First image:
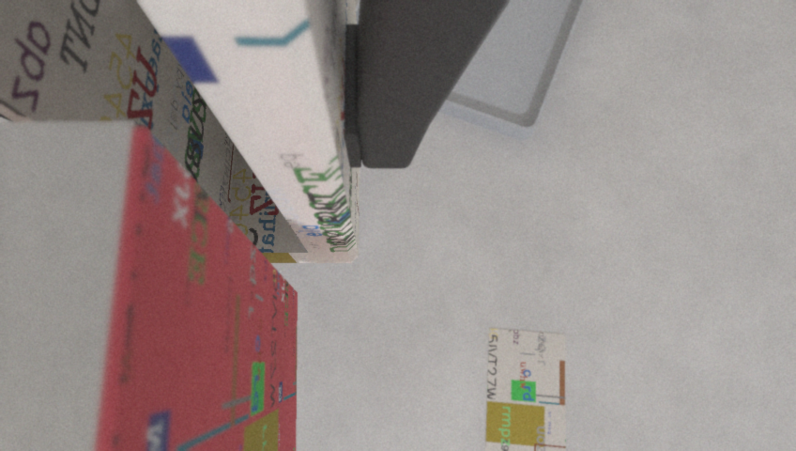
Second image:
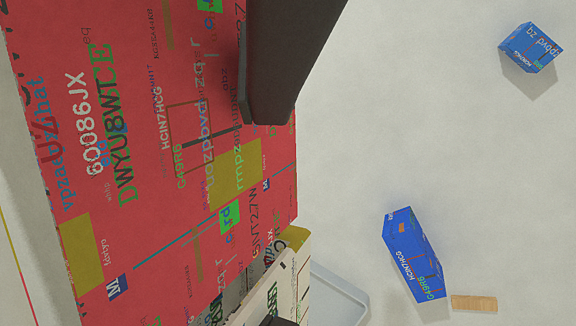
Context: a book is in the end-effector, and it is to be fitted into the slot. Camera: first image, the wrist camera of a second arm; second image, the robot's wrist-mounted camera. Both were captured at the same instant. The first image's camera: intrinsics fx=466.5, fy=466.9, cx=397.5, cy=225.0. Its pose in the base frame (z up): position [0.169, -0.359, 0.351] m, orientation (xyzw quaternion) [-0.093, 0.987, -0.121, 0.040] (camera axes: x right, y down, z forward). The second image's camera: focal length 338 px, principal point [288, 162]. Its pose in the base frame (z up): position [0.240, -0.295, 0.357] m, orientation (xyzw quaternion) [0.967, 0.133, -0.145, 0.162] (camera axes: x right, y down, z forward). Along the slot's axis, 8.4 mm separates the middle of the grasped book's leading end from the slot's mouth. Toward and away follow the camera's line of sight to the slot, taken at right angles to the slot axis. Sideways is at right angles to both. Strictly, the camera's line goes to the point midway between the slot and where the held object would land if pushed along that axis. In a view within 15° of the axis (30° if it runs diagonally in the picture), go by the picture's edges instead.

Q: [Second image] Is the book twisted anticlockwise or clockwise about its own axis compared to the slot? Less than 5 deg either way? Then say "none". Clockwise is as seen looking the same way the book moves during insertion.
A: none
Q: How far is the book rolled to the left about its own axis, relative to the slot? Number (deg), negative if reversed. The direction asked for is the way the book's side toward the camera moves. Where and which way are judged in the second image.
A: +2
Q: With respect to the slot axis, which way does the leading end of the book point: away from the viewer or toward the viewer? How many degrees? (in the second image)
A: 1 deg toward
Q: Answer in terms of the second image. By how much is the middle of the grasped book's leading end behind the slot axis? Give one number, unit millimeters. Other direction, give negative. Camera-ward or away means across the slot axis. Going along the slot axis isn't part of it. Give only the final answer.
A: +4
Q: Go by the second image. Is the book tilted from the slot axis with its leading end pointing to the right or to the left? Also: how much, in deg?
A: 2 deg right
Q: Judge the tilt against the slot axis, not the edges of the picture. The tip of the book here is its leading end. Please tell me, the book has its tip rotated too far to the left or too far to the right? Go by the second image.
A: Too far to the right.
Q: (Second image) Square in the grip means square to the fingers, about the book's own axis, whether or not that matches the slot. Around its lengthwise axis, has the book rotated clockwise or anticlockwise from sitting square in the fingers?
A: Clockwise
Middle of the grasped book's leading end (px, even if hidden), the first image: [206, 253]
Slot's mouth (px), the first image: [200, 190]
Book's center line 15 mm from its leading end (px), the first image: [199, 352]
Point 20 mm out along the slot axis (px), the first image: [185, 326]
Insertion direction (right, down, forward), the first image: [-0.01, -0.96, 0.27]
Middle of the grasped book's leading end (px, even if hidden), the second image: [212, 270]
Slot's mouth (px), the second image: [201, 305]
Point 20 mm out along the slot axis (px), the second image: [196, 247]
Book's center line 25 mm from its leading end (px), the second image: [204, 194]
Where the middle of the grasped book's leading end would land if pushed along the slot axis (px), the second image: [214, 293]
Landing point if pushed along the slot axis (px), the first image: [211, 202]
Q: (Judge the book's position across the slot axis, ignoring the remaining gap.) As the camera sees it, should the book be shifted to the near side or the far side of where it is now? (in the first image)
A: the near side
